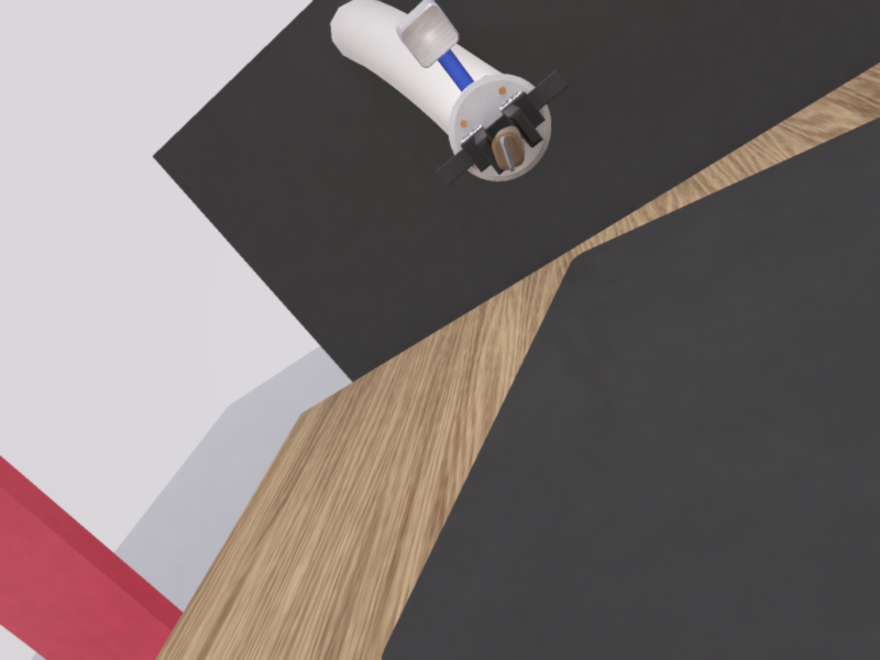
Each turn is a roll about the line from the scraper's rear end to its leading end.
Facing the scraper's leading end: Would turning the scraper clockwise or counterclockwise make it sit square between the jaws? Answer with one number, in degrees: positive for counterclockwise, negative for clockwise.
+19
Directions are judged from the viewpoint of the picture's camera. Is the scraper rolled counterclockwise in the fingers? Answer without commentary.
No
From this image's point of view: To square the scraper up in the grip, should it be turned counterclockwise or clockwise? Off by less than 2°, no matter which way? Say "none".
Counterclockwise
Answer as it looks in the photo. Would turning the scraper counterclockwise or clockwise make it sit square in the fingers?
Counterclockwise
